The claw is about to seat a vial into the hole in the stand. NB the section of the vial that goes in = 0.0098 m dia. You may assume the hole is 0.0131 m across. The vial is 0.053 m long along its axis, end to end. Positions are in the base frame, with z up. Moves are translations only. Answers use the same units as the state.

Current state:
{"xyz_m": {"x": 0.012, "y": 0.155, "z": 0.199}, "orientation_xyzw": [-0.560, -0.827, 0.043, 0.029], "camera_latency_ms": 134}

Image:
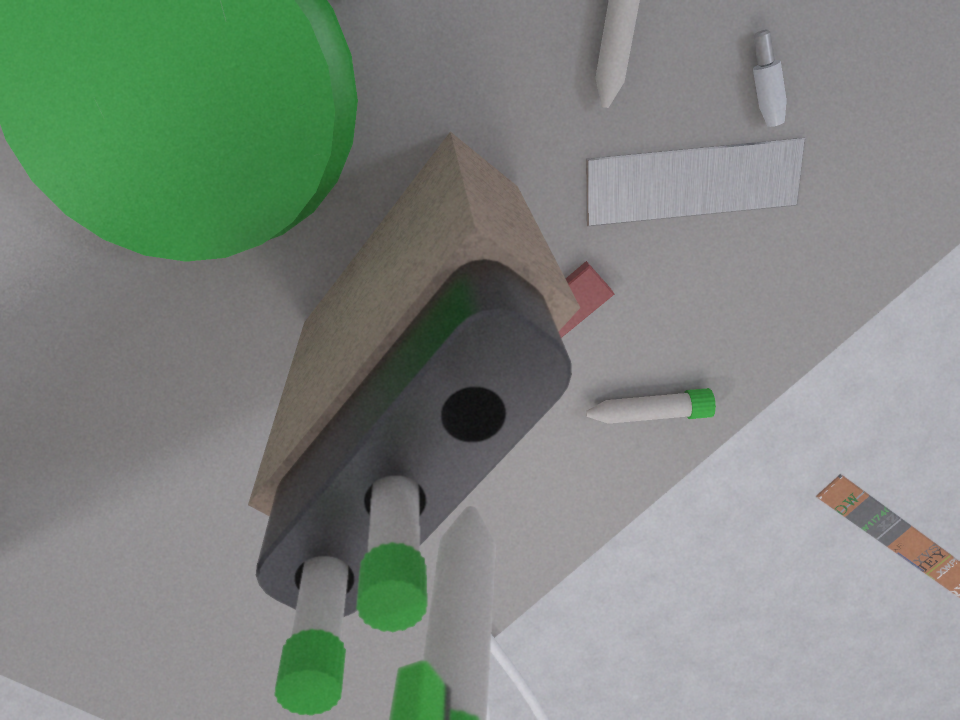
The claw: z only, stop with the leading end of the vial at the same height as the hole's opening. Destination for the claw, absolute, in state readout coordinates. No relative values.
{"x": 0.012, "y": 0.155, "z": 0.182}
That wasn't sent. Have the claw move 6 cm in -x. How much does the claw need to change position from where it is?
{"x": -0.060, "y": 0.000, "z": 0.000}
